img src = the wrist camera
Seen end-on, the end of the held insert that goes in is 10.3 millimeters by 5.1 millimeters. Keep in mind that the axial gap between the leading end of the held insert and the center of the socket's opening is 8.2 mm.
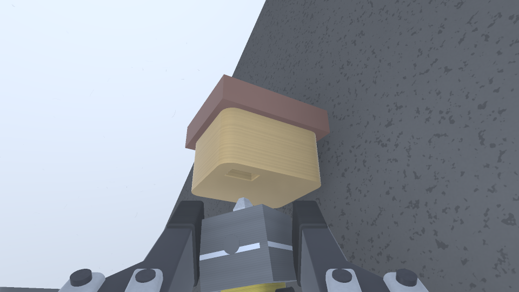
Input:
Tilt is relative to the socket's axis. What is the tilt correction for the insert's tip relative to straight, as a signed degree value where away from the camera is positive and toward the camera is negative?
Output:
+3°
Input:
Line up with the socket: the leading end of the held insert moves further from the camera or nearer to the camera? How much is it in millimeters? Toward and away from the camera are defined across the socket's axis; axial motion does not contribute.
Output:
Nearer, 4.6 mm
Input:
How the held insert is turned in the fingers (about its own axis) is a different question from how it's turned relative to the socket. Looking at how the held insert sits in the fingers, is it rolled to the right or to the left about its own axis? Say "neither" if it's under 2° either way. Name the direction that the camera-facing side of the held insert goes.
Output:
Left
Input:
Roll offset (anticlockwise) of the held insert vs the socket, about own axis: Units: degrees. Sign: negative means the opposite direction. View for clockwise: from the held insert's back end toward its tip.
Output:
-35
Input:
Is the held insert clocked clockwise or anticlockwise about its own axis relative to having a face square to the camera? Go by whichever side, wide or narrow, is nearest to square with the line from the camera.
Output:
Anticlockwise
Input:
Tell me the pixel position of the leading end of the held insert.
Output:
[243, 198]
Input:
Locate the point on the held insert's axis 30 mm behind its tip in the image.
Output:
[253, 279]
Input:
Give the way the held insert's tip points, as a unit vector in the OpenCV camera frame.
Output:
[-0.13, -0.89, 0.43]
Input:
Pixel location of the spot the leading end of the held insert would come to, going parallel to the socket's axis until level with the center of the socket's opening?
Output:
[244, 179]
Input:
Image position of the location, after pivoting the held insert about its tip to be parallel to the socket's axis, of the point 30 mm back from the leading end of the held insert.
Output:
[242, 280]
